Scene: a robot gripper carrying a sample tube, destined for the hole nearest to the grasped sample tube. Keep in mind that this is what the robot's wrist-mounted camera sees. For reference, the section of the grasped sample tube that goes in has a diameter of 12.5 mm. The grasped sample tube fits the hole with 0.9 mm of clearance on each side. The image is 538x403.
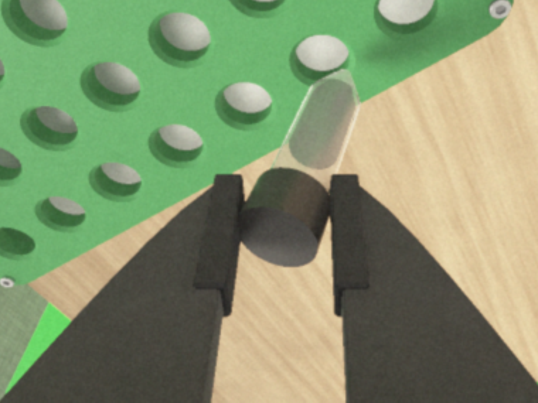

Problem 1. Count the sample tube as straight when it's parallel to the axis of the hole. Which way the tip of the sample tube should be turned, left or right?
It should be turned to the left.
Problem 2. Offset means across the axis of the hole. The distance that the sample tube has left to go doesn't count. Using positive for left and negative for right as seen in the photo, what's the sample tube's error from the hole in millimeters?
-5.7 mm
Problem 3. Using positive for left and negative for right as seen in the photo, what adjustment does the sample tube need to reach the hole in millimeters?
+5.7 mm
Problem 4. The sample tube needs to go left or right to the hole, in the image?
Left
